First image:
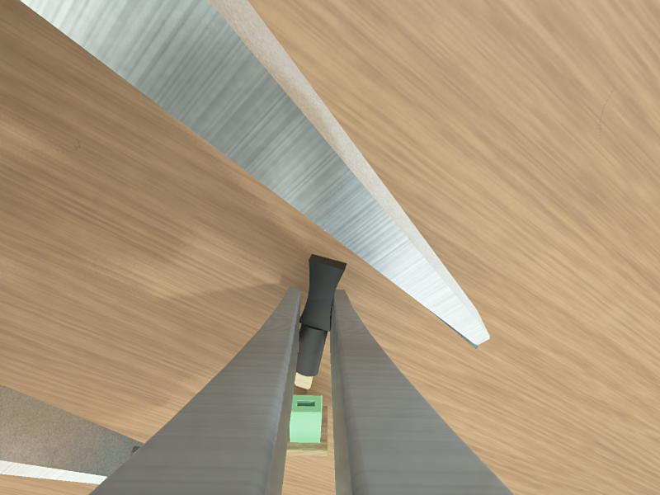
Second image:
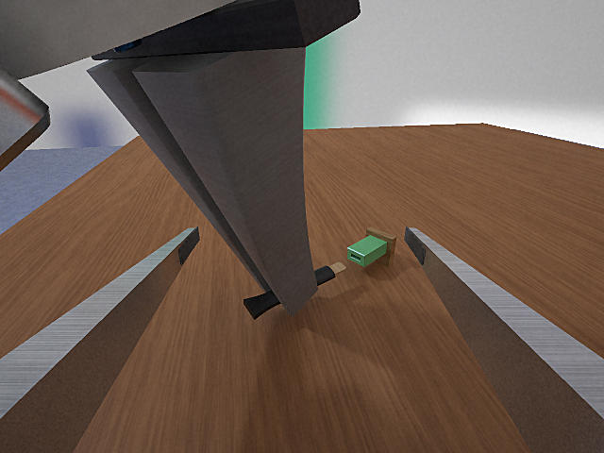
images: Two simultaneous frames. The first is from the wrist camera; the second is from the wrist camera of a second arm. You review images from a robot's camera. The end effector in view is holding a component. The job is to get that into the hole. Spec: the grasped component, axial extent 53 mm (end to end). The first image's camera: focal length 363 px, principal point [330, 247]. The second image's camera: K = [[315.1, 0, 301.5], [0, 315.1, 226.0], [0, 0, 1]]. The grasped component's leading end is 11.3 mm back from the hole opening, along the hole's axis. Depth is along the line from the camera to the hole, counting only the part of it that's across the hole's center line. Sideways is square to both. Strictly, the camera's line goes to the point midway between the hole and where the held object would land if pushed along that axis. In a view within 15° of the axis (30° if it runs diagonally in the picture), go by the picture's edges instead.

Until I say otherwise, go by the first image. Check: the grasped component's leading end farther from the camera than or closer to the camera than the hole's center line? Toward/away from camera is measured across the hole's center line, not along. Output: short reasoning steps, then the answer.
The first image: tip at [302, 386], hole at [306, 403]
The second image: tip at [343, 265], hole at [355, 257]
Let g be the gap along the axis, d the offset away from the first image's camera, and s the offset to the right in the first image
s ≈ -1.4 mm
In the first image it looks 5.1 mm out along the axis: 0.52 g + 0.85 d + 0.01 s = 5.1
In the second image it looks 0.3 mm across the axis (down is positive): 0.71 d - 0.71 s = 0.3
Solving: g = 11.4 mm, d = -1.0 mm
Final answer: Closer

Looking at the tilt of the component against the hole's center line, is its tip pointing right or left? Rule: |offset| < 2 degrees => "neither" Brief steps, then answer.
Tip at [302, 386]
50 mm back along its center line: [326, 269]
If it were straight, that would be at [303, 268]
The difference has a component of 22.9 px right
At about 3.96 px/mm, that's 22.9 / 3.96 = 5.8 mm
Its rear end leans asin(5.8 / 50) = 7° that way, so its tip points left
Final answer: Left

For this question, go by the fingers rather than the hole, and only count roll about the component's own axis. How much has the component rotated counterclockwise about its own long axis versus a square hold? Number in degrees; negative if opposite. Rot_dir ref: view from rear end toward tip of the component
-13

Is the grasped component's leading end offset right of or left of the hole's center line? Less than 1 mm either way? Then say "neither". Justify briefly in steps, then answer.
Tip at [302, 386], hole at [306, 403]
Gap along the axis ≈ 11.3 mm
Pushed straight in, it lands at [302, 405]
Its miss has a component of 3.9 px left
Scale that way ≈ 2.86 px/mm
Offset = 3.9 / 2.86 = 1.4 mm
Final answer: Left
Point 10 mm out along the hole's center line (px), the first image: [306, 386]
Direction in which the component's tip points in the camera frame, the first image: [-0.16, 0.81, 0.57]
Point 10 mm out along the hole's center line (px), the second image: [343, 264]
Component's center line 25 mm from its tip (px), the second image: [303, 284]
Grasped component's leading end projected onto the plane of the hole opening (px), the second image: [357, 256]

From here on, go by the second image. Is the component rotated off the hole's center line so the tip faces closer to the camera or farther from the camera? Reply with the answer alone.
Closer
